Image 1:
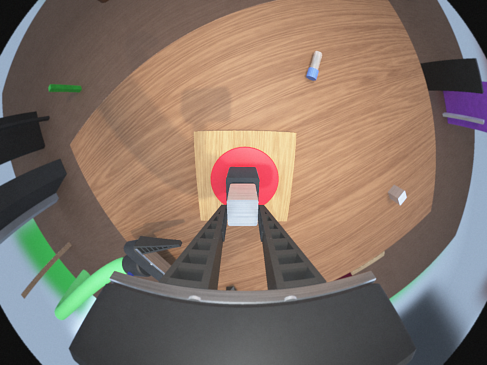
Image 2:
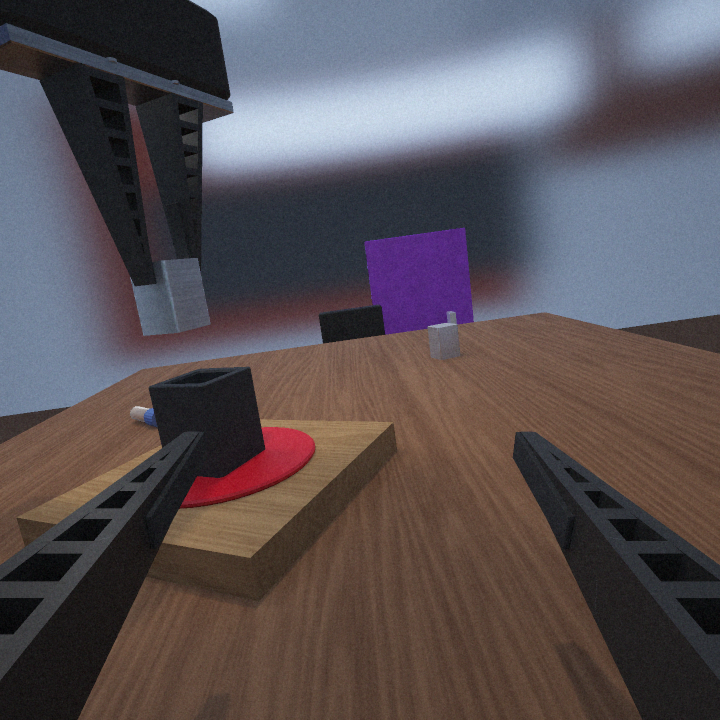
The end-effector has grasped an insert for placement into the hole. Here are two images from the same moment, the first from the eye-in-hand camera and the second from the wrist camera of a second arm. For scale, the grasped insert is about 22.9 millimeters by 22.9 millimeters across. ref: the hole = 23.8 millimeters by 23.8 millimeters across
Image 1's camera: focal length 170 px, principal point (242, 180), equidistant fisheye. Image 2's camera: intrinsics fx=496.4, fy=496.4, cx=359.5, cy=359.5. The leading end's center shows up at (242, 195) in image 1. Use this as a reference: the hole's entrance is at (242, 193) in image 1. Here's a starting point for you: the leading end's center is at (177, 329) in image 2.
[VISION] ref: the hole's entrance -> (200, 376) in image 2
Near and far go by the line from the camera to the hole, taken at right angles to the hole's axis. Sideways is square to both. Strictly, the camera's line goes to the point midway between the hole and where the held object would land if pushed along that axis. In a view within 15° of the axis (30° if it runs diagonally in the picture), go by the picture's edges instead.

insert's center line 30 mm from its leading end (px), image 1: (242, 211)
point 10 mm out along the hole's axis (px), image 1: (242, 197)
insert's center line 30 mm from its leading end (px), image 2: (164, 267)
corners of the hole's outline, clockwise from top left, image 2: (164, 383), (199, 370), (235, 369), (202, 382)
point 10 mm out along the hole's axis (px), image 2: (196, 356)
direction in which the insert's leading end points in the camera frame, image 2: [0.14, 0.97, 0.19]
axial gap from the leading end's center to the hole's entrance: 0.0234 m
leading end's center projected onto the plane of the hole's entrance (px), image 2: (187, 376)
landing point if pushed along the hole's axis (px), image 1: (242, 186)

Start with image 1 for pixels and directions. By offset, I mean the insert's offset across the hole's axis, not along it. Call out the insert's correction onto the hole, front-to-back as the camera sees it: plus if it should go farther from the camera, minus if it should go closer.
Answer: +8.5 mm
